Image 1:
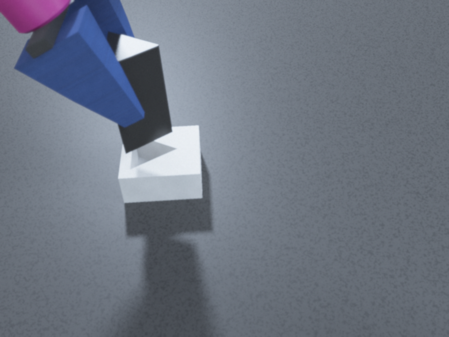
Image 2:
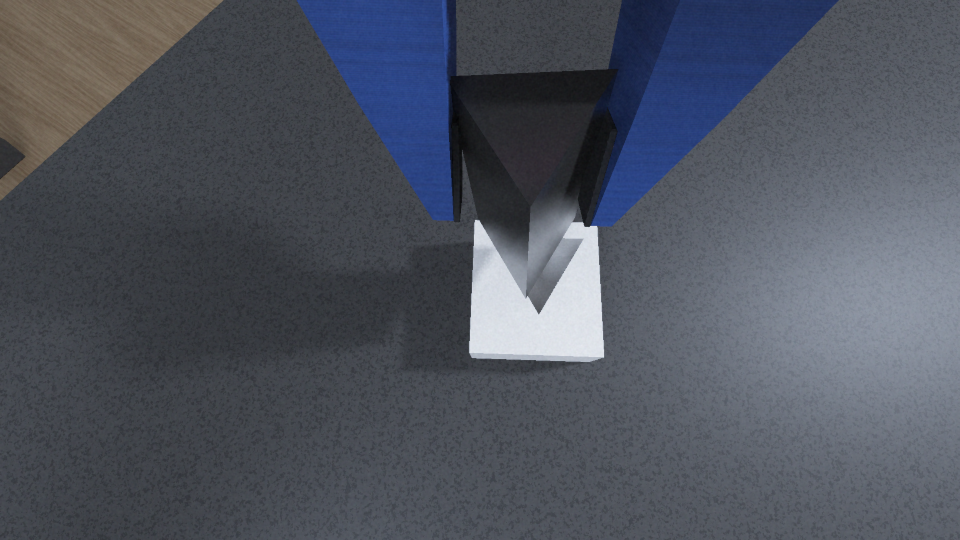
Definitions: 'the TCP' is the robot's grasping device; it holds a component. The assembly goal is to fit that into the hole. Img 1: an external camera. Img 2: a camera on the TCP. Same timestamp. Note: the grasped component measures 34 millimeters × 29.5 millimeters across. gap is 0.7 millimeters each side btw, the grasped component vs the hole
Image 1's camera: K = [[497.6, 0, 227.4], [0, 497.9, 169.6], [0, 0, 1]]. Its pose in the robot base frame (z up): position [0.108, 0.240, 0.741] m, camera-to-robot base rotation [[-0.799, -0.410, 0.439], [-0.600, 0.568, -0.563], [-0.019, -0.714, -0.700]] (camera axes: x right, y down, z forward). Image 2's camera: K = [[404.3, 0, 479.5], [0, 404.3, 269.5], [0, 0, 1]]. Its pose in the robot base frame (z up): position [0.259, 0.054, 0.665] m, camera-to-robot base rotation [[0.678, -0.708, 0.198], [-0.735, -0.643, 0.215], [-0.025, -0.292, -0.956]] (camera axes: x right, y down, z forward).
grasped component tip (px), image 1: (142, 134)
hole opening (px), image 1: (147, 150)
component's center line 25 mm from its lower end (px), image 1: (136, 104)
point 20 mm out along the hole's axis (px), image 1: (143, 127)
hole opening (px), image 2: (538, 262)
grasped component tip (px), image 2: (525, 243)
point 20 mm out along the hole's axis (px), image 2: (545, 244)
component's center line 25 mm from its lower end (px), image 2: (526, 211)
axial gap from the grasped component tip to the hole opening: 20.2 mm
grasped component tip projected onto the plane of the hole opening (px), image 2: (521, 262)
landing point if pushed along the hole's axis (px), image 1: (146, 156)
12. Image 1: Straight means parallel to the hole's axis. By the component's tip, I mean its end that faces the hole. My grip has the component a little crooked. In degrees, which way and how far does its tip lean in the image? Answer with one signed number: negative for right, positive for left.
-2°
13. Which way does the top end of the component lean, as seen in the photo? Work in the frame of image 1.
Left
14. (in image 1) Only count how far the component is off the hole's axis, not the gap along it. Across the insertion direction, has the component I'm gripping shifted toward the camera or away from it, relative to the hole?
It has shifted toward the camera.
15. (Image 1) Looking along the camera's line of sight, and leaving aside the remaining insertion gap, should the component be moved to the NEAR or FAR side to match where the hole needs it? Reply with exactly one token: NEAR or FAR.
FAR
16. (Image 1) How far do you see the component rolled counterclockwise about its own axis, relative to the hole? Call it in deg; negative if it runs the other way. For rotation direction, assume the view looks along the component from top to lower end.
0
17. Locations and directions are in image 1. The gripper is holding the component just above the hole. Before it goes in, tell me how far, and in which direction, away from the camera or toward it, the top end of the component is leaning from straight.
4 degrees, toward the camera
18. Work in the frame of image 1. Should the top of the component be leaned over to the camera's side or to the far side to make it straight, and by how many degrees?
To the far side, 4 degrees.
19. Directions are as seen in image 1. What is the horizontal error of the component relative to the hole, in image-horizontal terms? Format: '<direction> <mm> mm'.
left 1.1 mm
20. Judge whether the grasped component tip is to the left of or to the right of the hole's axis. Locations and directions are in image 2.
left
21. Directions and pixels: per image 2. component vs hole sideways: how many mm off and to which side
6.4 mm, left
